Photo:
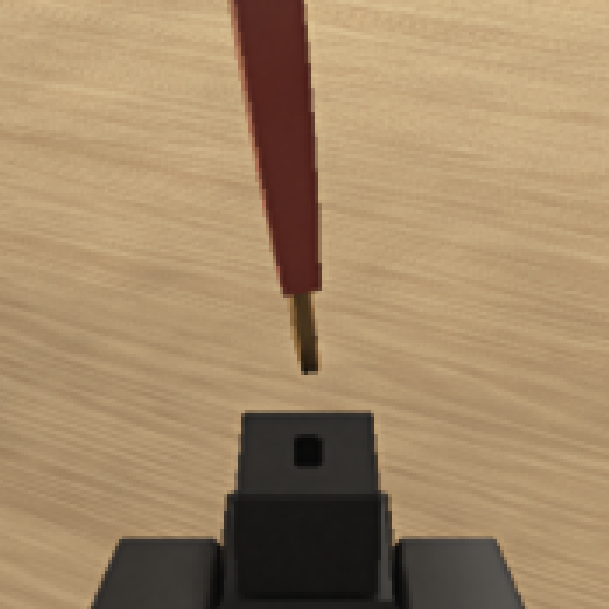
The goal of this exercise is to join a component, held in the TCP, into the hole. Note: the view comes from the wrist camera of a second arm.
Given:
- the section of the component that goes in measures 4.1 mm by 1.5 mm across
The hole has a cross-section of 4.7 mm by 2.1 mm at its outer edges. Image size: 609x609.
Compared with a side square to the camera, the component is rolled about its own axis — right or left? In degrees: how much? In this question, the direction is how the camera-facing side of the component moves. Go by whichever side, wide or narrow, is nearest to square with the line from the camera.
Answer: Can't tell exactly from this view: probably between 12° left and 18° right. A closer look or another angle would help.
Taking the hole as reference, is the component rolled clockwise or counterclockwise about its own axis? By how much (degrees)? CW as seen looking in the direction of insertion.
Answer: Unclear from this view: somewhere between 2° counterclockwise and 33° counterclockwise. I'd look again from closer, or from another side.
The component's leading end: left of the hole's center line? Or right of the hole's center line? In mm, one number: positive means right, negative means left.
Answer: 0.0
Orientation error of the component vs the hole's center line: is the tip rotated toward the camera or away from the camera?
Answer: away
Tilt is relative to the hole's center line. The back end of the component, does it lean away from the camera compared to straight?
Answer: No
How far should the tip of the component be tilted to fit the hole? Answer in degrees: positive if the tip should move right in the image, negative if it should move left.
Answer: -6°
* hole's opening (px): (307, 450)
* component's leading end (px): (307, 360)
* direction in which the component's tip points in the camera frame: [0.10, 0.91, 0.40]
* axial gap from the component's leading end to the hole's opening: 7.5 mm
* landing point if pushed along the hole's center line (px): (307, 450)
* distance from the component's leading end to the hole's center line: 0.0 mm
